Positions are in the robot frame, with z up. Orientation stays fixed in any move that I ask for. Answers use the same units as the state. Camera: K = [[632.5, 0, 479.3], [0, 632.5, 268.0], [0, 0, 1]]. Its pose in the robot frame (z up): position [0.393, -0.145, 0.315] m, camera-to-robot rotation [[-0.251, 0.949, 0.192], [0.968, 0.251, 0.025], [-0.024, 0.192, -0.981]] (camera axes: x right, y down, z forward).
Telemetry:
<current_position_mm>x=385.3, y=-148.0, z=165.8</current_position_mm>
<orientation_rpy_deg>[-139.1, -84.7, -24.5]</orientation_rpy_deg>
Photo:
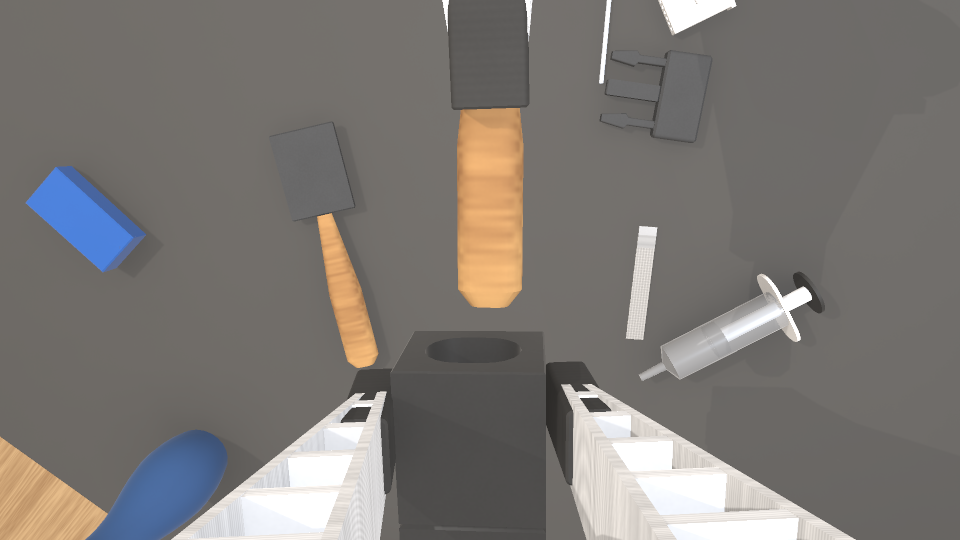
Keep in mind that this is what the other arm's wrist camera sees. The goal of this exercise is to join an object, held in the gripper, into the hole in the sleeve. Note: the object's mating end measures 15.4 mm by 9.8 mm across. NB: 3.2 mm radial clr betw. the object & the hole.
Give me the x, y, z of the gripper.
x=385.3, y=-148.0, z=165.8
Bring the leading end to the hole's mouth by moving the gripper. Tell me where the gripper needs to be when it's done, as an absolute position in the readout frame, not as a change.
x=393.9, y=-149.5, z=175.6
